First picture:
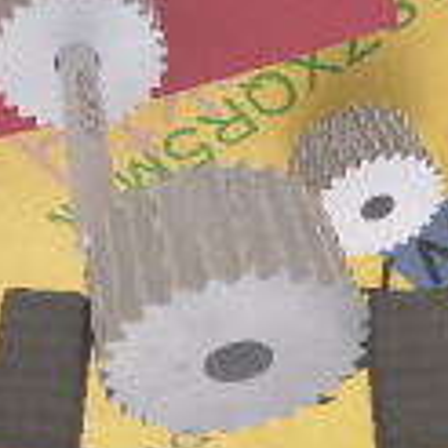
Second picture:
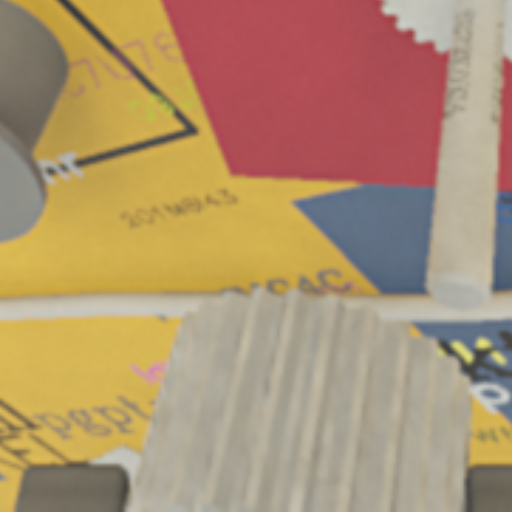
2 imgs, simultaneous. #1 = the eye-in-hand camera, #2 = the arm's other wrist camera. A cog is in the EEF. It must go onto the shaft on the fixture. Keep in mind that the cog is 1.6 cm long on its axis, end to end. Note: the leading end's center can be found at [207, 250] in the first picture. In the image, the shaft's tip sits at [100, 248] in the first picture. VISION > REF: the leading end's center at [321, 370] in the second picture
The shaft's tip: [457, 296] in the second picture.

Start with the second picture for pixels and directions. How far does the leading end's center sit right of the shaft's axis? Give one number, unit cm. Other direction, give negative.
-1.1
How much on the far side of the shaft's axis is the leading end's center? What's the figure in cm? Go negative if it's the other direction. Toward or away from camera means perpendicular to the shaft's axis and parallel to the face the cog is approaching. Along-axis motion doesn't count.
0.5
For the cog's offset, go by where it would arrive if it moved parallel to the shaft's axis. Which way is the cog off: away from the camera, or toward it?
away
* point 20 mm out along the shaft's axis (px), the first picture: [120, 380]
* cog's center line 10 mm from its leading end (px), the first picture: [225, 316]
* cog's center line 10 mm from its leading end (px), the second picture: [299, 491]
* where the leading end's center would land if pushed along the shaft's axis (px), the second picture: [333, 298]
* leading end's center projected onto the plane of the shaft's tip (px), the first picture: [197, 209]
